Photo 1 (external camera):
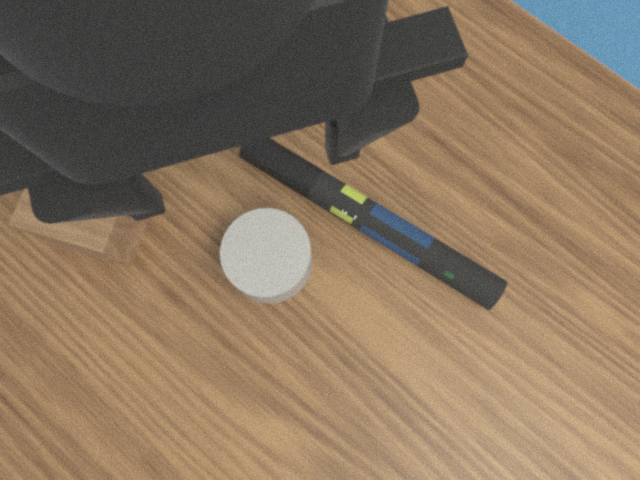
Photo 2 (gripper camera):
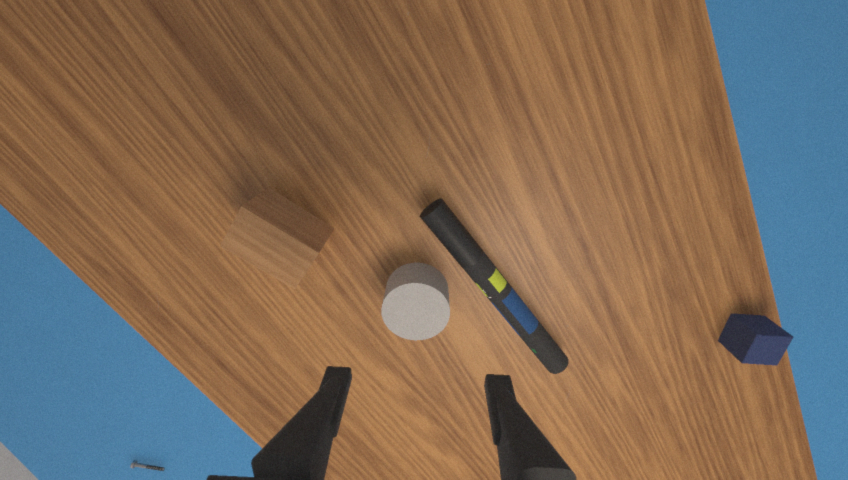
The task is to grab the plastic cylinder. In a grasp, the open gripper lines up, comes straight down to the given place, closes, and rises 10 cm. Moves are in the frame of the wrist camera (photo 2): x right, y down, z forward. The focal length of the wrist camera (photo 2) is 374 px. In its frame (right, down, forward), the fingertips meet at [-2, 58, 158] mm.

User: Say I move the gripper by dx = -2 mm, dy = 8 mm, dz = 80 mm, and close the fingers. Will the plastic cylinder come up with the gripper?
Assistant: No.

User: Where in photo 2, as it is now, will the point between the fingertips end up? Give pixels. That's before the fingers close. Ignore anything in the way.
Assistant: [417, 343]

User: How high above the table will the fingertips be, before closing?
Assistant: 17 mm
